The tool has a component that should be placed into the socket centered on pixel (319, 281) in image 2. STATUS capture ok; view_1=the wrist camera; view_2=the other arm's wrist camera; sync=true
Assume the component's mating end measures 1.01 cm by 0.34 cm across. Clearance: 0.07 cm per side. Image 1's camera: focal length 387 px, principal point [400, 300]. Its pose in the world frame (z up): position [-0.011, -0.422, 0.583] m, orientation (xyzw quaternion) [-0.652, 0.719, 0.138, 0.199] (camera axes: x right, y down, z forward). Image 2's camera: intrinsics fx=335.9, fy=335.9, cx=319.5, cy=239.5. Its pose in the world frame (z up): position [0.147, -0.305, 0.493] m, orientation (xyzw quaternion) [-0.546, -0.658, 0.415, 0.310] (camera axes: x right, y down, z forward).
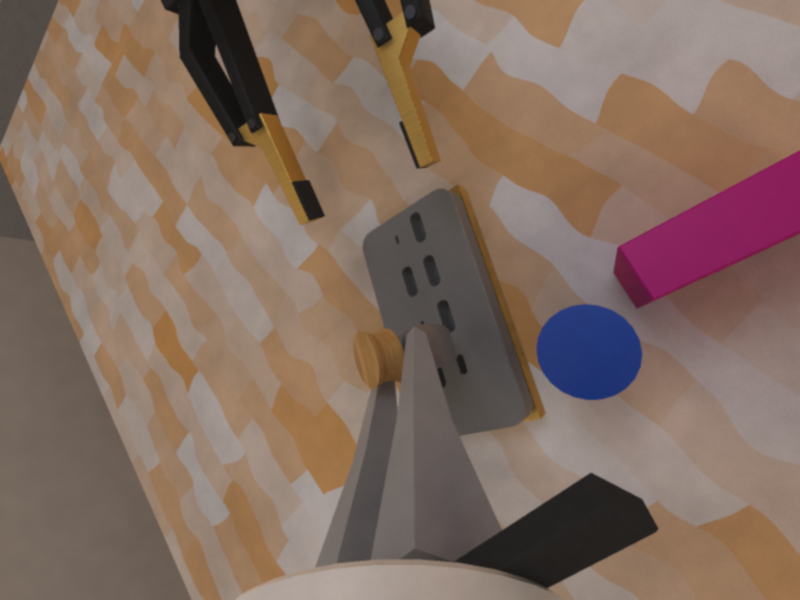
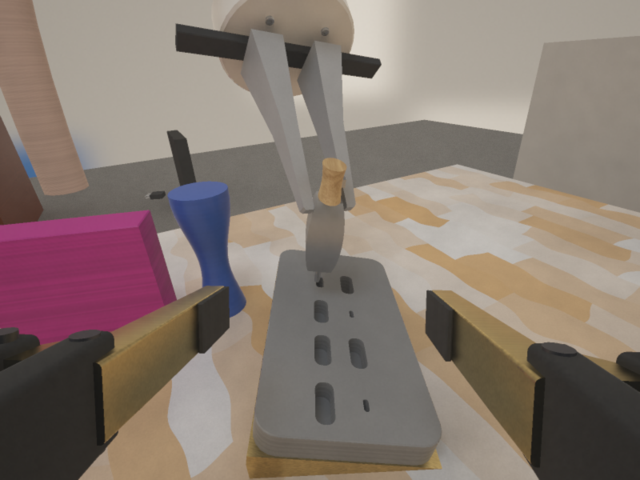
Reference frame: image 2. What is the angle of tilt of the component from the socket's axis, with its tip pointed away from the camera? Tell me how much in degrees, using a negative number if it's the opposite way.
1
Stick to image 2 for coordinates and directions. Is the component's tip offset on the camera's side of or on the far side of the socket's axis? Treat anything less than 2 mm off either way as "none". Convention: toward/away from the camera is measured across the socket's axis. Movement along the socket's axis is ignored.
Camera's side
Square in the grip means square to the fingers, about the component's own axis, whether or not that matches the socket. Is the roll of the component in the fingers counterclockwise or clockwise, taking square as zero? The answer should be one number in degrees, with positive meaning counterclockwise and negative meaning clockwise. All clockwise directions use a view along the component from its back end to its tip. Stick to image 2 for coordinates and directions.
-23
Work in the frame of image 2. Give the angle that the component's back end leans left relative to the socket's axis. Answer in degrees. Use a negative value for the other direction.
1
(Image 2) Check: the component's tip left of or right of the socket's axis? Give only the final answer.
Left
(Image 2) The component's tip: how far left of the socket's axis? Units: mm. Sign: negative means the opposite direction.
2.5
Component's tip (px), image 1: [452, 345]
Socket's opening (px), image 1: [461, 364]
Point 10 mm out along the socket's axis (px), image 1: [452, 366]
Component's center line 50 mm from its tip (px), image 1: [395, 354]
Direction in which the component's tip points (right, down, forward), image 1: [0.61, 0.01, 0.79]
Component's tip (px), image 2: [316, 278]
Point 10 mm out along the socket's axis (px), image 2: [322, 268]
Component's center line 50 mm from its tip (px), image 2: [328, 200]
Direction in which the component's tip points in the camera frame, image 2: [-0.14, 0.88, 0.46]
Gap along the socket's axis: 9.7 mm
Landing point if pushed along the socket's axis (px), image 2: [314, 291]
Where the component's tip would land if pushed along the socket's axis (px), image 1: [460, 343]
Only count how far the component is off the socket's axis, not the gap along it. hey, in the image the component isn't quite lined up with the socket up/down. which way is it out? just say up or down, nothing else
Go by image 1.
up
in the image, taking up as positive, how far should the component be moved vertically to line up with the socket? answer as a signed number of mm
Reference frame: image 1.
-11.5 mm
